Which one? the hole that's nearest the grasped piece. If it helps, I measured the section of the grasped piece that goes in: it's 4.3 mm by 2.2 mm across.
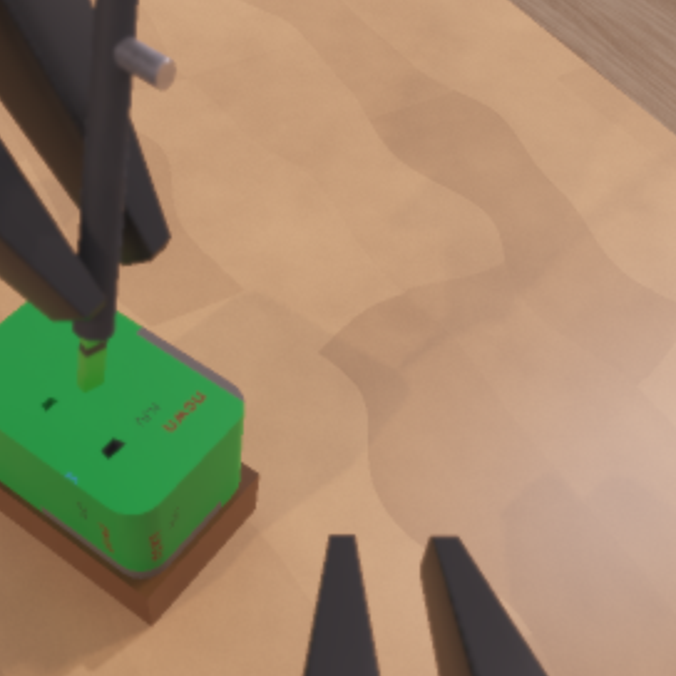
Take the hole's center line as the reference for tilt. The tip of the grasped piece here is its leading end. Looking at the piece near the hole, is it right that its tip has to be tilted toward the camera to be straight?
No
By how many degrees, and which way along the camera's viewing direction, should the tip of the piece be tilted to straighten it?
9° away from the camera
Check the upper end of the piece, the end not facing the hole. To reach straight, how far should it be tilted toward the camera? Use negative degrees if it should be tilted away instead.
9°
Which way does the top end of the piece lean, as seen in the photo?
Right
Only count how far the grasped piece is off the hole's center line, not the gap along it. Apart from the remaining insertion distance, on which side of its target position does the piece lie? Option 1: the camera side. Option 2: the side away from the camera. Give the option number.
1
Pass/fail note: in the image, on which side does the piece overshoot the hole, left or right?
Left
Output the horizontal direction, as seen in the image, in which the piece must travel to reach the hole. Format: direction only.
right
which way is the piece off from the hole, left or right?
left
